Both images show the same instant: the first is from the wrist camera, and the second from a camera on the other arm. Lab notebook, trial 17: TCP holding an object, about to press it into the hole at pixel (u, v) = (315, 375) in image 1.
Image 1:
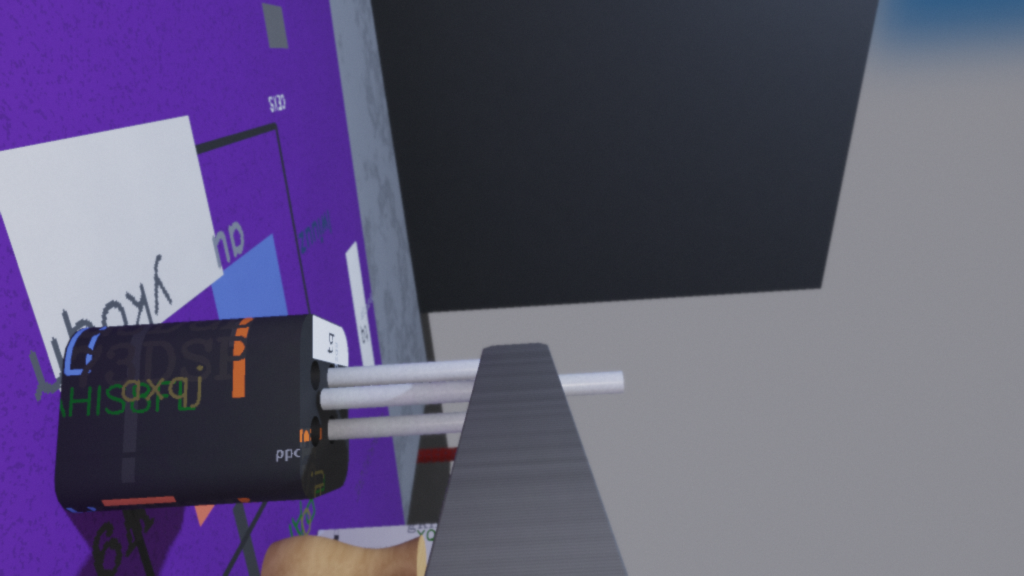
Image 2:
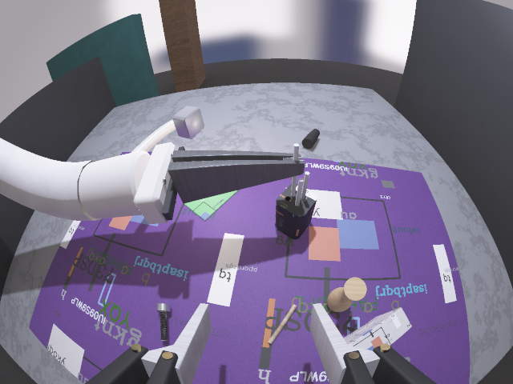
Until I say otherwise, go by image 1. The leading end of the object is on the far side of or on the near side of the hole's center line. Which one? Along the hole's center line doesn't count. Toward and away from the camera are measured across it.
Far side
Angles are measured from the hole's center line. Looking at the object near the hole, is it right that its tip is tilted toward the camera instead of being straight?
No
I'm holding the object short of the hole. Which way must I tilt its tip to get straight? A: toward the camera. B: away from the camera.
A
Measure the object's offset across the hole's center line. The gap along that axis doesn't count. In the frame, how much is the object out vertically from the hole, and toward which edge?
5 mm, toward the bottom edge
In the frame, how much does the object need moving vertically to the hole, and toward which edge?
5 mm, toward the top edge
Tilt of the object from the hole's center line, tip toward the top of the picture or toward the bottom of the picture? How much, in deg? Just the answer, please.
0.0°
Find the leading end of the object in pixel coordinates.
(324, 399)
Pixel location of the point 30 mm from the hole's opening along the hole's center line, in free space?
(459, 366)
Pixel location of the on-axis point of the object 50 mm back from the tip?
(562, 385)
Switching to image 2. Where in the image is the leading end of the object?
(293, 195)
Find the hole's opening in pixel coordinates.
(293, 191)
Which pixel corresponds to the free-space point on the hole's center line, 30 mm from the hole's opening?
(296, 171)
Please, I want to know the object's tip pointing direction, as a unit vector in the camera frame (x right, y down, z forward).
[0.07, 0.68, 0.73]
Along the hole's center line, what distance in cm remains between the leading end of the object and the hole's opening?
0.1 cm
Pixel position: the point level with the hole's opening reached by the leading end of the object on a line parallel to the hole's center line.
(293, 195)
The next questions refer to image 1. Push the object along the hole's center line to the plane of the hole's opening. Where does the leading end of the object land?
(318, 399)
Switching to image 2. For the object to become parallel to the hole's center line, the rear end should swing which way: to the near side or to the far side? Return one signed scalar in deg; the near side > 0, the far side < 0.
0.9
